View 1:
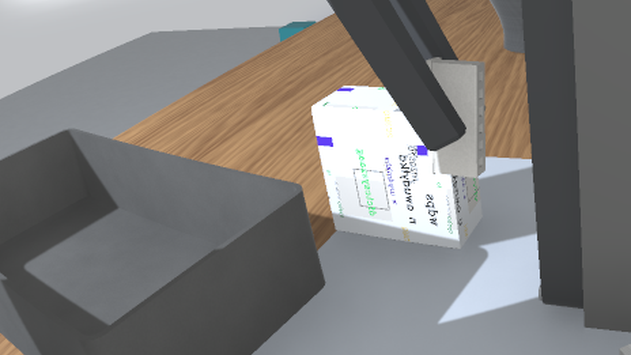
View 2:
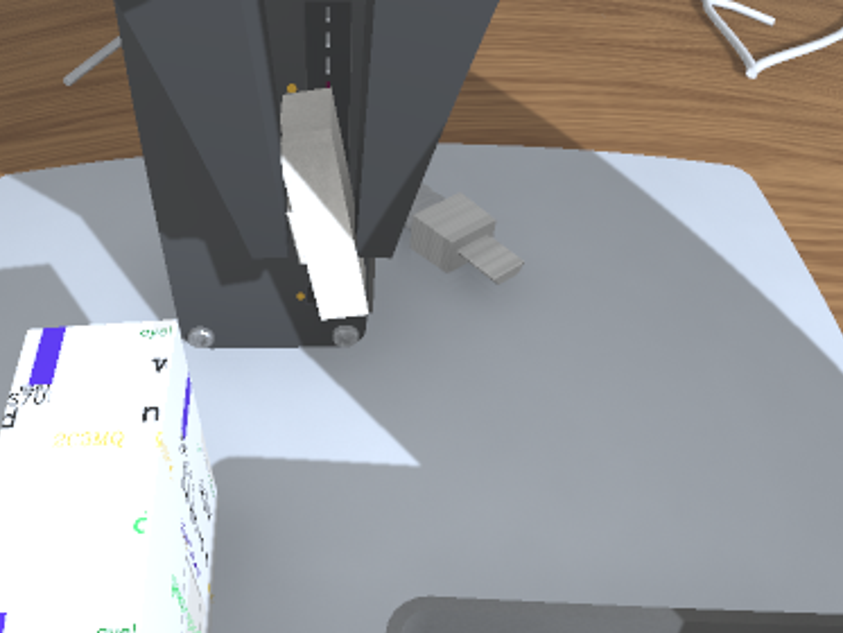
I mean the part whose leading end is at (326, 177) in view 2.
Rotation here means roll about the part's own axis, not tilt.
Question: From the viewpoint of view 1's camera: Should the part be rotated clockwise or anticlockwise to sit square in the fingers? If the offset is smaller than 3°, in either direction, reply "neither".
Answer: anticlockwise
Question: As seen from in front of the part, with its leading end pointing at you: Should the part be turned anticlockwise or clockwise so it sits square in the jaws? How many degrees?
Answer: 9.7° anticlockwise
